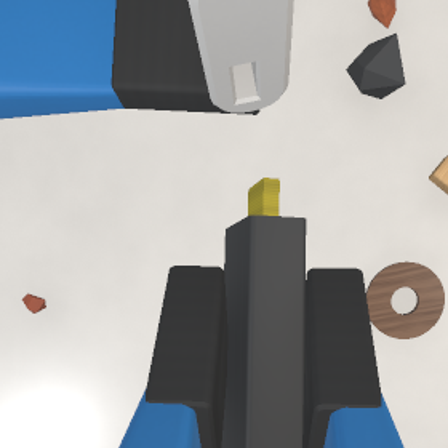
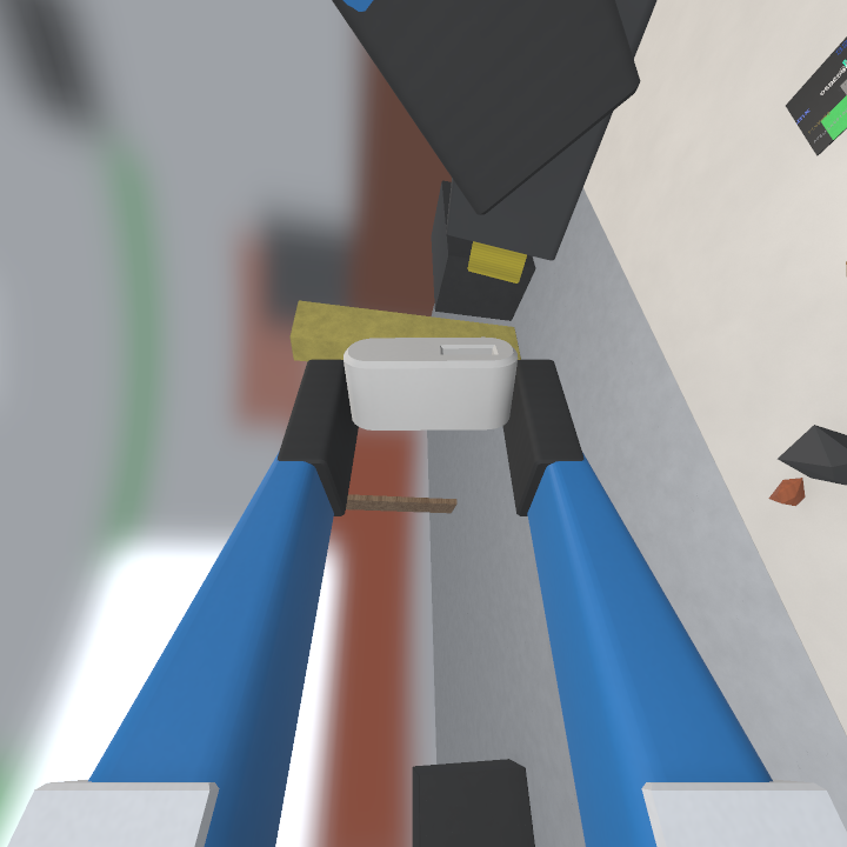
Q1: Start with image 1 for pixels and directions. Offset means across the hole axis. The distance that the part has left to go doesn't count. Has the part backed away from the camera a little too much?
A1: Yes
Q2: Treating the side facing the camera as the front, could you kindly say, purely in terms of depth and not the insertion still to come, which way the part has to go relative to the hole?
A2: Toward the front
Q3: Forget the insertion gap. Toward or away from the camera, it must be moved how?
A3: Toward the camera
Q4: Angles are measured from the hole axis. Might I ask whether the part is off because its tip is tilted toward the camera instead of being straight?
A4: Yes
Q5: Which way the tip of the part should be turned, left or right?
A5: It should be turned to the left.
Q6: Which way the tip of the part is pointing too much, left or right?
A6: It points too much to the right.
